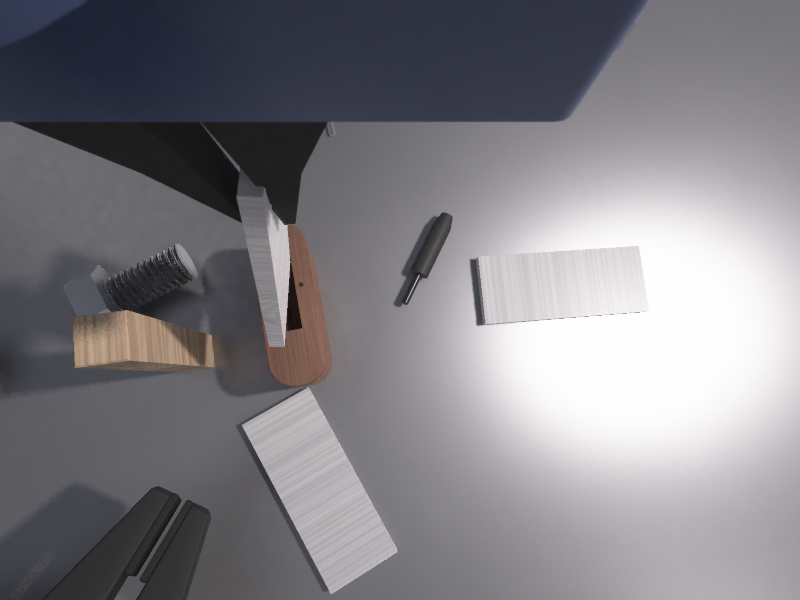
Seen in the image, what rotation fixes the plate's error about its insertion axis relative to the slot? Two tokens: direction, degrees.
anticlockwise 11.1

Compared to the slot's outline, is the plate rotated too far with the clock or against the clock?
with

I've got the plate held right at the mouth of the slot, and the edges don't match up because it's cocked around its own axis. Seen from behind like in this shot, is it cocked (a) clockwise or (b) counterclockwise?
a

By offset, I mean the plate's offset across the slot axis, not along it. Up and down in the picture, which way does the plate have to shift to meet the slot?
Up

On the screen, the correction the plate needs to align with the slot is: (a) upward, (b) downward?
(a) upward

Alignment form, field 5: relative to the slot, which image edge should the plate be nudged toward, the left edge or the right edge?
Left edge

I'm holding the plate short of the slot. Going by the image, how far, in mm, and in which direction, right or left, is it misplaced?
1.5 mm, right

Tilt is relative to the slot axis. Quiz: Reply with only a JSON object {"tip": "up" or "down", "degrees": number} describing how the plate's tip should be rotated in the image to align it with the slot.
{"tip": "up", "degrees": 17.3}

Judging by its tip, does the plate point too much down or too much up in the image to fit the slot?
down

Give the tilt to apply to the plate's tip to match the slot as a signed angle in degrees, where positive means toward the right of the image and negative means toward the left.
+4.2°

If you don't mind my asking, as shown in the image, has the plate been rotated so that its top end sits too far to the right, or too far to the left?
Its top end sits 4.2° too far to the right.
